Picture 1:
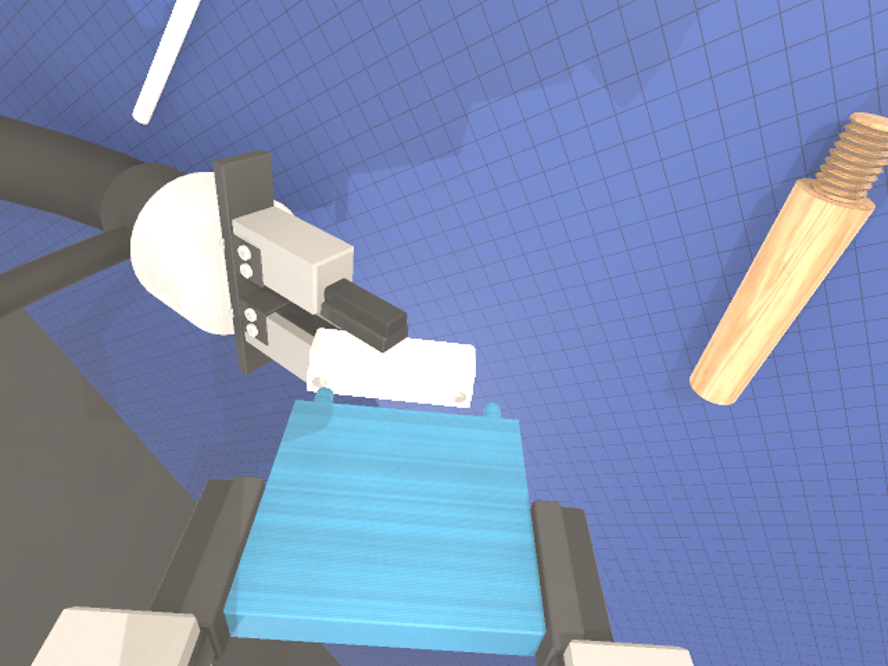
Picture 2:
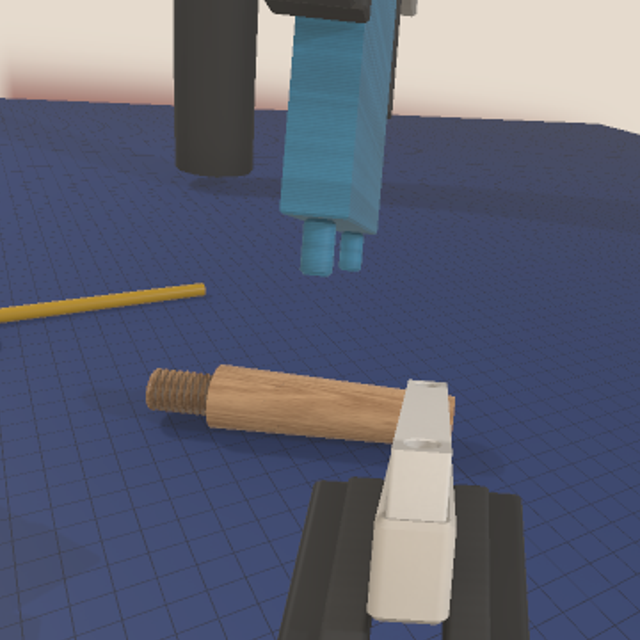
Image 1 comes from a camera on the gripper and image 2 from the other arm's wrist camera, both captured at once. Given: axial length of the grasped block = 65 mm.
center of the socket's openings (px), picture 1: (389, 390)
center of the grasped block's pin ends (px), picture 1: (409, 399)
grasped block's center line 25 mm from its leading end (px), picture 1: (402, 469)
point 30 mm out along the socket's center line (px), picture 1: (379, 459)
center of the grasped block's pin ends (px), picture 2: (335, 272)
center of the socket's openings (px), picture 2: (425, 408)
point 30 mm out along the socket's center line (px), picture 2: (439, 243)
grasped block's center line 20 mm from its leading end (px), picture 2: (344, 166)
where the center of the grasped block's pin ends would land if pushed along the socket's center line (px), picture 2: (325, 393)
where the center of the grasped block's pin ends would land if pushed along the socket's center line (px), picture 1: (414, 349)

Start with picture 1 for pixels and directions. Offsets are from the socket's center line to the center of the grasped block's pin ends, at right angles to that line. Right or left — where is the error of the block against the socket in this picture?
Right

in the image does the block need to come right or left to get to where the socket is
left

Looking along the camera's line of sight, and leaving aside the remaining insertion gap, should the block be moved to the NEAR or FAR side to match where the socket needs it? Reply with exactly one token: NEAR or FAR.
FAR

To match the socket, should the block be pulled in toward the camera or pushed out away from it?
Pushed out

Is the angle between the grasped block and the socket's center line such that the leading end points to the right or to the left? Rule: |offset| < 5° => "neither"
neither

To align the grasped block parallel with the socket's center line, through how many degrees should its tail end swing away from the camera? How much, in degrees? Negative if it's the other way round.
0.0

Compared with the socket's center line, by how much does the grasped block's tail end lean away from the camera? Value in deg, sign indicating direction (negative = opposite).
0.0
